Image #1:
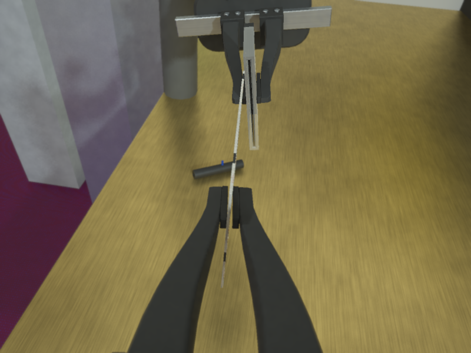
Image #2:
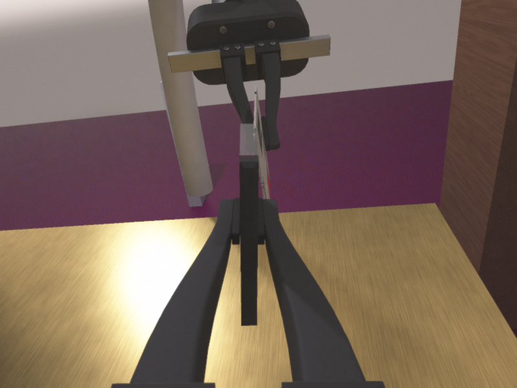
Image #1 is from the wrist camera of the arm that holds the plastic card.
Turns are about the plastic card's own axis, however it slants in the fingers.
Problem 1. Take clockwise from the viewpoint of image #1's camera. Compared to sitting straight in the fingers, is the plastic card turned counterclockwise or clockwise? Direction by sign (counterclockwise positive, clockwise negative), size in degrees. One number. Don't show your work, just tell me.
-3
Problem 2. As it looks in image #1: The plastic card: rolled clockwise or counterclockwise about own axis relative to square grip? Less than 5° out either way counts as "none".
none
